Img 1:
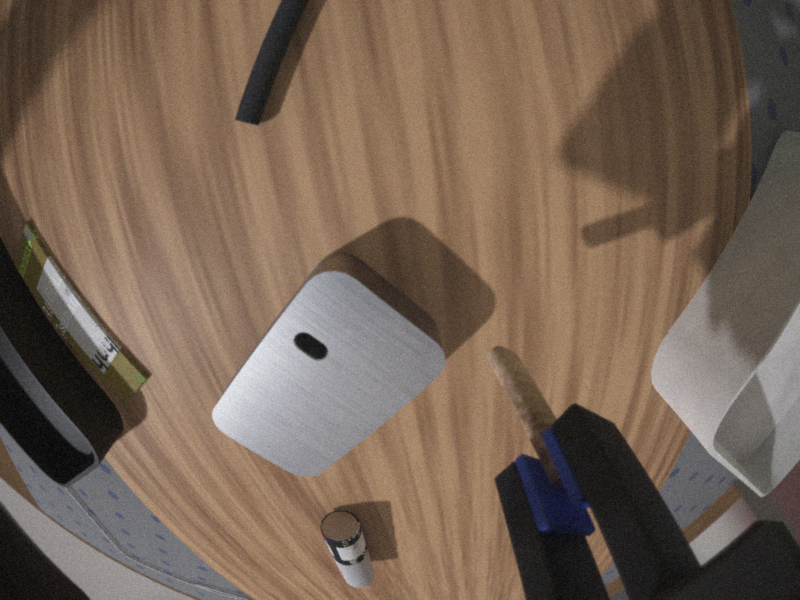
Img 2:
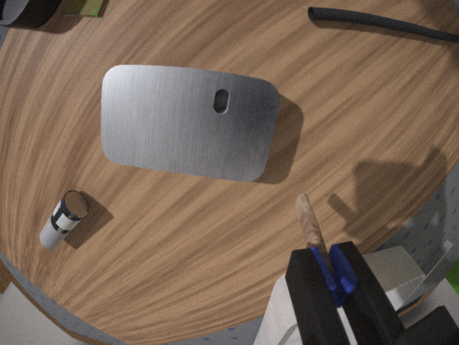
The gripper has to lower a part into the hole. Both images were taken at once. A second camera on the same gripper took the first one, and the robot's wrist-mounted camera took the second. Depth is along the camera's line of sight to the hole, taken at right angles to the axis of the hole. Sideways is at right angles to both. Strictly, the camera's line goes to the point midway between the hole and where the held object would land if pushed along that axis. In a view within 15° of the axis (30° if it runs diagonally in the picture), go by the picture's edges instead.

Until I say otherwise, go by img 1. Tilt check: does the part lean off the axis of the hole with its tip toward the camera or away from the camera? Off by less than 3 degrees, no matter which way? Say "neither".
toward
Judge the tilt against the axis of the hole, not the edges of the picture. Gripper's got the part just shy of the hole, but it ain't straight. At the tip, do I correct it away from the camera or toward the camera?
Away
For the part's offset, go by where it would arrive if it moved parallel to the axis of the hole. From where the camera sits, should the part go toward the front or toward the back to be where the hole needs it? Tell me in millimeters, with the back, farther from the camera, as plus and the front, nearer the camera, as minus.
+5.4 mm
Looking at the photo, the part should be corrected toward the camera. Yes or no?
No
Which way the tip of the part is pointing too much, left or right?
It points too much to the left.
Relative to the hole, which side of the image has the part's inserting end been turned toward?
Left
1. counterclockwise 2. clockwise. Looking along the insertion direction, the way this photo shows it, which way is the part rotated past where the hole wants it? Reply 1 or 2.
1
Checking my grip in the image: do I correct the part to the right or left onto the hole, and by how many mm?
Left, 44.1 mm
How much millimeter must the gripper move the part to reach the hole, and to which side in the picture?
44.1 mm to the left
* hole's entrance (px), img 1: (311, 346)
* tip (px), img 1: (502, 356)
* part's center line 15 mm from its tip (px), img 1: (532, 409)
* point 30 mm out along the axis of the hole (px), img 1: (282, 430)
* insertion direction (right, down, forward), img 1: [-0.03, -0.41, 0.91]
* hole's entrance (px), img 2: (221, 101)
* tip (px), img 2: (301, 201)
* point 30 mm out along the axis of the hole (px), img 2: (219, 110)
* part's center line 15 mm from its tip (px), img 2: (311, 233)
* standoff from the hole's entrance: 16.0 mm
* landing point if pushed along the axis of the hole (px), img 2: (289, 182)
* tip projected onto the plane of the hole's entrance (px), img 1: (484, 321)
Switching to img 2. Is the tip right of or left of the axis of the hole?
right
